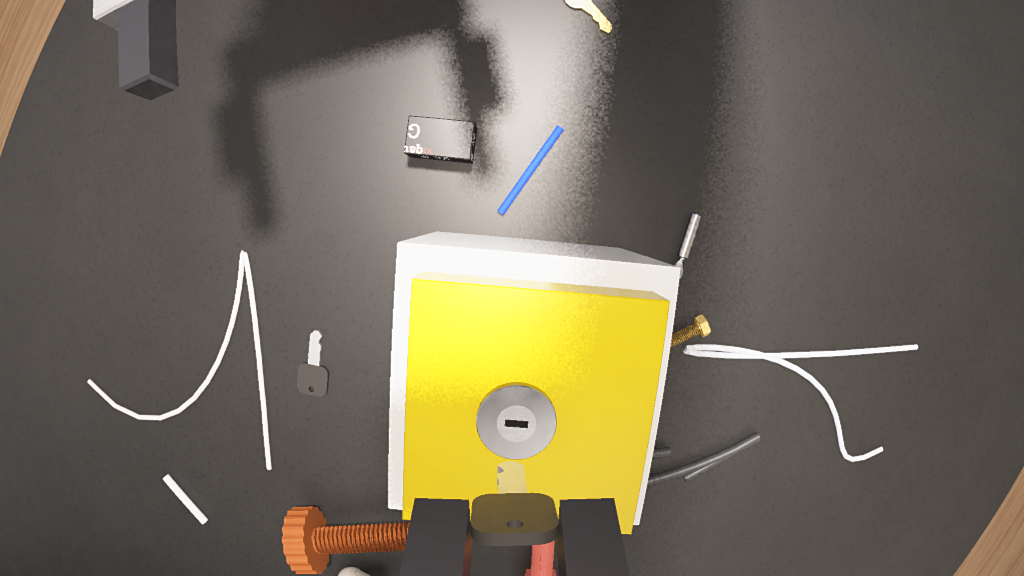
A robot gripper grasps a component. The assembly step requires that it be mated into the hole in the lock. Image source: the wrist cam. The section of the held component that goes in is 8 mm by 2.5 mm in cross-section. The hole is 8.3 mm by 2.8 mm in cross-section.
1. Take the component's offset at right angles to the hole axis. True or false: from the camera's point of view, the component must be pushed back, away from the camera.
False

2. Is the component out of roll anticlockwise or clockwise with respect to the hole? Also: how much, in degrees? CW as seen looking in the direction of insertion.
anticlockwise, 5°

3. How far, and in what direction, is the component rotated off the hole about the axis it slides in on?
5 degrees counterclockwise

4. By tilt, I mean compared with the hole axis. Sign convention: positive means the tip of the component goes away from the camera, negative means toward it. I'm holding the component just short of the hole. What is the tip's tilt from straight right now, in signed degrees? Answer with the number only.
2
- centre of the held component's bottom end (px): [509, 464]
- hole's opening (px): [516, 423]
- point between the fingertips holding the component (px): [514, 520]
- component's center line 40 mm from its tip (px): [515, 531]

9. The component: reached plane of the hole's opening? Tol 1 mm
no
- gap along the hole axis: 31.6 mm
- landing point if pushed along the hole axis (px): [509, 426]
